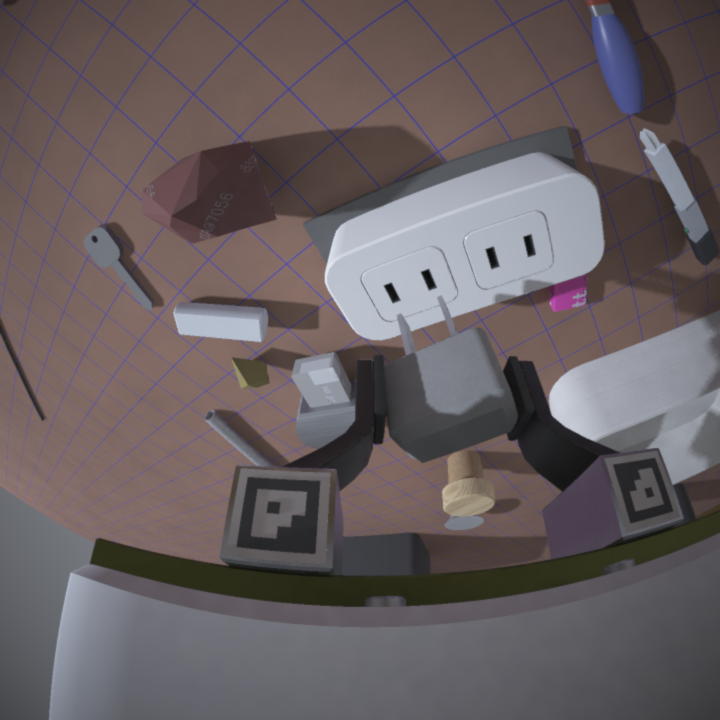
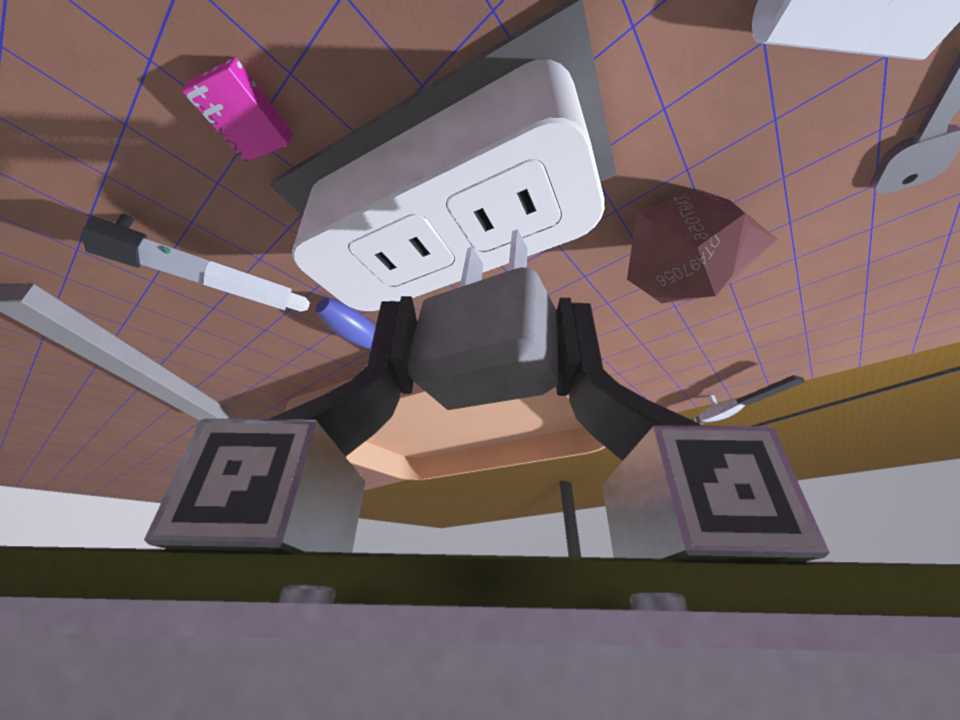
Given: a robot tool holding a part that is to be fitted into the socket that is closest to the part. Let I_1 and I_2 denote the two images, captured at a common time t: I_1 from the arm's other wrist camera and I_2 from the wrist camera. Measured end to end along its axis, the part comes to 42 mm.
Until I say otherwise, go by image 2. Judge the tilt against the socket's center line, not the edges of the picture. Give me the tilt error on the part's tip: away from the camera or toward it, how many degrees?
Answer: Away from the camera, 4.9°
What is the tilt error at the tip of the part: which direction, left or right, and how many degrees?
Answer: Right, 6.9°
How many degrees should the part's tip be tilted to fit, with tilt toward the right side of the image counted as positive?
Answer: -6.9°
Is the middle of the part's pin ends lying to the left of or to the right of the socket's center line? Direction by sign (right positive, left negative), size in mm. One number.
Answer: -2.7
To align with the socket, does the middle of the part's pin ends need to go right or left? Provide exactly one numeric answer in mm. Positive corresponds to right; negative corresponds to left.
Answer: 2.7
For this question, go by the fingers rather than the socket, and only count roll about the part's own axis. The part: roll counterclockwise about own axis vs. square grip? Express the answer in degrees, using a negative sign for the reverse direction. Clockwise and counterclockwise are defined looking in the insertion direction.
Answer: 28.5
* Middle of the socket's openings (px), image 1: (410, 286)
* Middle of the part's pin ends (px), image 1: (422, 311)
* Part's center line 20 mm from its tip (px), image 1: (438, 362)
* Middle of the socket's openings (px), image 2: (504, 211)
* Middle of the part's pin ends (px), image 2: (497, 247)
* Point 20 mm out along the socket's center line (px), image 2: (509, 265)
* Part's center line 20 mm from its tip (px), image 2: (489, 304)
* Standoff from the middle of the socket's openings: 13.7 mm
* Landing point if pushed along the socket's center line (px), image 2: (495, 211)
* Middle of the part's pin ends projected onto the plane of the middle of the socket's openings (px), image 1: (418, 286)
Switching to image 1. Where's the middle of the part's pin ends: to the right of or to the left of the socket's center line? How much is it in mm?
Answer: Right, 2.6 mm
